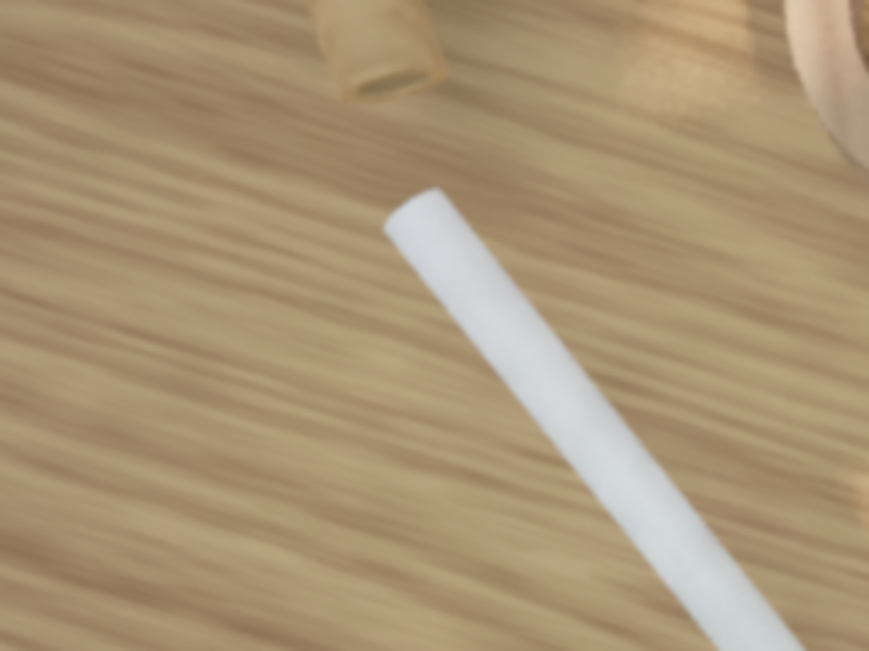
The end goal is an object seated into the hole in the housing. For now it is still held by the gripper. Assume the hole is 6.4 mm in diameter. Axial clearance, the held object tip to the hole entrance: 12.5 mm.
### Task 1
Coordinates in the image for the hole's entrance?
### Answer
(394, 86)

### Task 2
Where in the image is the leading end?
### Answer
(412, 210)

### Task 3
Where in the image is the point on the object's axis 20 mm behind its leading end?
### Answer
(554, 389)

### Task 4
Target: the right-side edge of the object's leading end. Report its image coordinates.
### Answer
(441, 191)

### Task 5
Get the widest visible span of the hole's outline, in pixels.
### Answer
71

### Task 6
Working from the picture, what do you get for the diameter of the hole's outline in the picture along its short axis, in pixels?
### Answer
17

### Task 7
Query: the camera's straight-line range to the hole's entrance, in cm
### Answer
15.1 cm

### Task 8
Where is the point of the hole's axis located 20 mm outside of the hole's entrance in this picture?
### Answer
(467, 293)

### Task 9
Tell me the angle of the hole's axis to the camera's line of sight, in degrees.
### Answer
77

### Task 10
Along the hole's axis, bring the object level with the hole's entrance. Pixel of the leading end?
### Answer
(364, 73)

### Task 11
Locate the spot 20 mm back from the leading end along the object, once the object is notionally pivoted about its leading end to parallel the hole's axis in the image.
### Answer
(488, 425)

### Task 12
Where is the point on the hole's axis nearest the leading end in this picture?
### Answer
(440, 216)

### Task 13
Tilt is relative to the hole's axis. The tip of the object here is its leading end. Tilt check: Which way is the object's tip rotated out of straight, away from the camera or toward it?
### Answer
The tip is rotated 7° away from the camera.

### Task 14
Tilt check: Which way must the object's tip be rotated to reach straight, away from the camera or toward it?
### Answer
The tip must be rotated 7° toward the camera.

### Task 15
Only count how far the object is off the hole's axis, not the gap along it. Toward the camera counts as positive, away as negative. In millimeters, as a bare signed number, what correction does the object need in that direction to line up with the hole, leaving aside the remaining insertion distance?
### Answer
-7.1

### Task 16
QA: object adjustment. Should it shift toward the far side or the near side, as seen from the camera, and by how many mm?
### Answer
Far side, 7.1 mm

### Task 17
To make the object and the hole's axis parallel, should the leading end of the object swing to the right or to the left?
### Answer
Right

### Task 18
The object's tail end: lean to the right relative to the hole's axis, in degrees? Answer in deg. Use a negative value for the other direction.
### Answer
19
